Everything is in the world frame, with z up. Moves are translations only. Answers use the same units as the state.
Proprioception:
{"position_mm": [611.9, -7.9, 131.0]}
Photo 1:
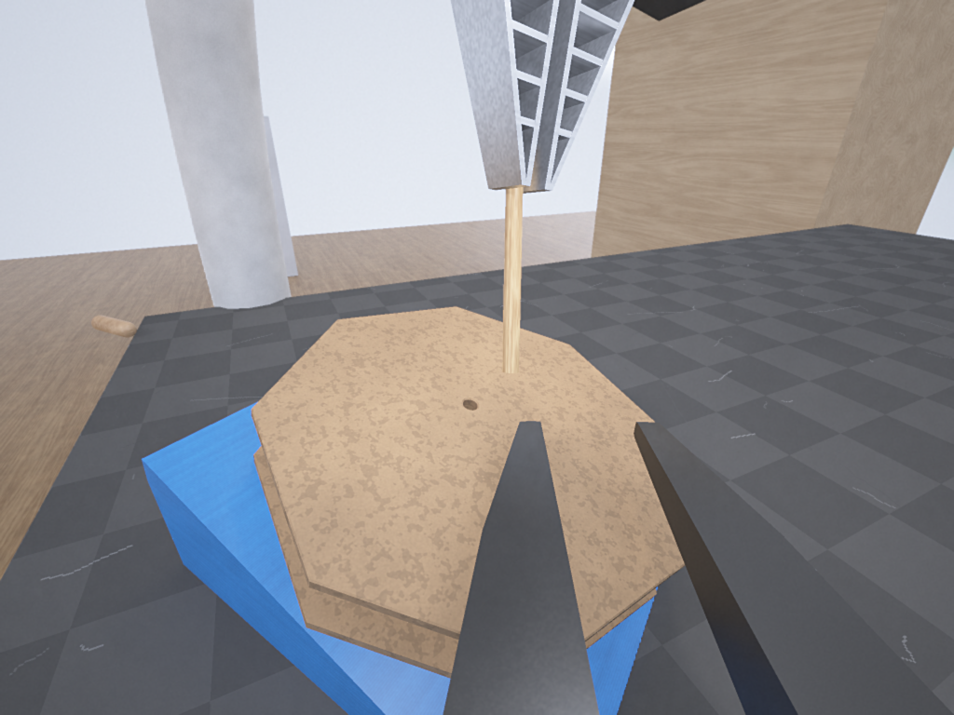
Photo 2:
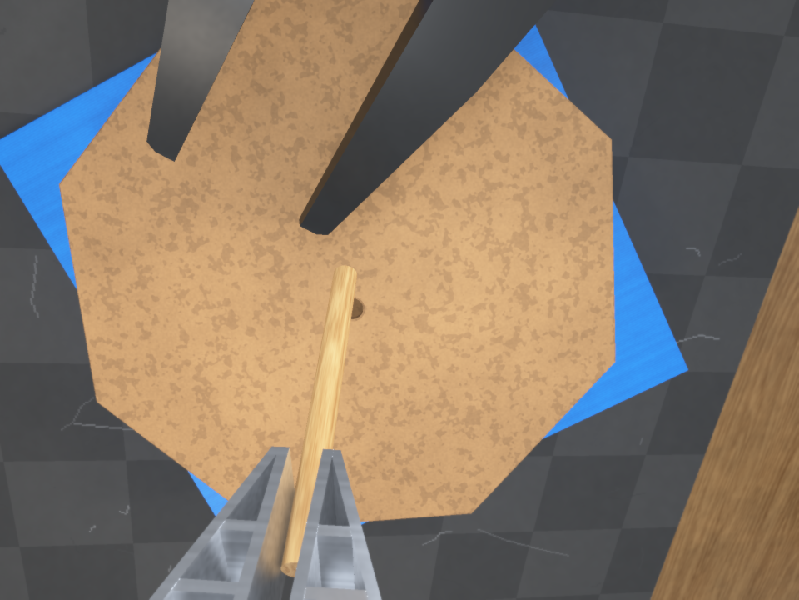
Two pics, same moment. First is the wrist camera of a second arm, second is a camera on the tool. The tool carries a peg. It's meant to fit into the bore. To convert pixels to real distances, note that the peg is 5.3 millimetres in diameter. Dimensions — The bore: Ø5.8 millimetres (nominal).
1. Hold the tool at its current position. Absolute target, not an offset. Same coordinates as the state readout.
[611.9, -7.9, 131.0]
